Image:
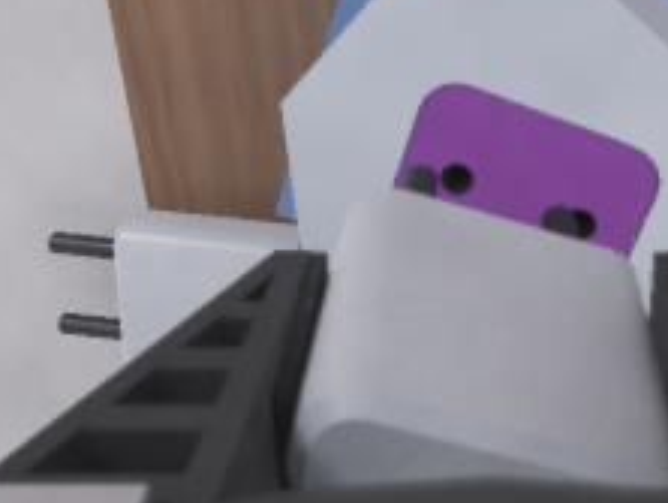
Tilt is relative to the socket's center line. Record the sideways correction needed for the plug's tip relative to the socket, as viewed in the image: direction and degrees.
Right, 8.1°

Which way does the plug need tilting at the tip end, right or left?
Right

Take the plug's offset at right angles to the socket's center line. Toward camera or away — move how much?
6.3 mm away from the camera.

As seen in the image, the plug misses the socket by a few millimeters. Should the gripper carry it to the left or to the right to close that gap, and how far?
To the right, 3.9 mm

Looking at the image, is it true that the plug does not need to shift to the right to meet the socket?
No

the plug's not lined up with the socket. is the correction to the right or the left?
to the right

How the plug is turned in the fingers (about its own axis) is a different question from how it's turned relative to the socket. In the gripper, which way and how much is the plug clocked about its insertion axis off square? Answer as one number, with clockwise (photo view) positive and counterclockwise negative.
18.3°

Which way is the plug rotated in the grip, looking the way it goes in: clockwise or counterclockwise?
clockwise

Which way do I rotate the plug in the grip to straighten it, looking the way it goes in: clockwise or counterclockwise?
counterclockwise
